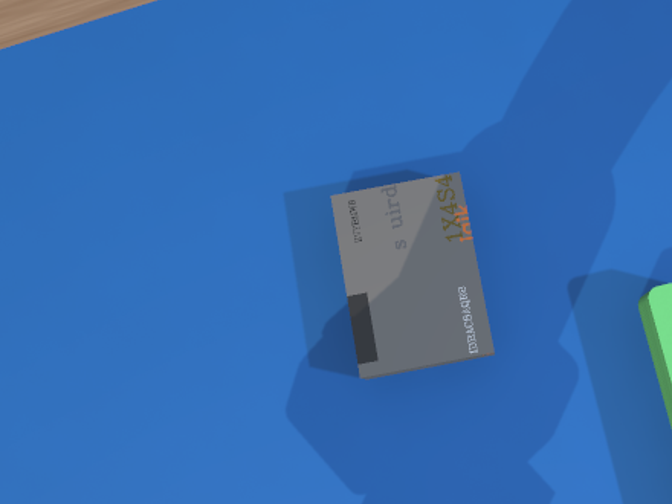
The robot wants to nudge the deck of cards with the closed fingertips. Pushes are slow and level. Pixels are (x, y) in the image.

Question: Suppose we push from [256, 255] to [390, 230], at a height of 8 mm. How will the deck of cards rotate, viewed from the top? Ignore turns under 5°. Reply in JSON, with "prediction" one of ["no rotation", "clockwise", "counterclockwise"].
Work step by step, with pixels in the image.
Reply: In the image, it goes mostly right.
The center of mass is at [413, 276].
The push's line passes above the center of mass.
Pushing right, above the center of mass, turns it clockwise.
Answer: {"prediction": "clockwise"}
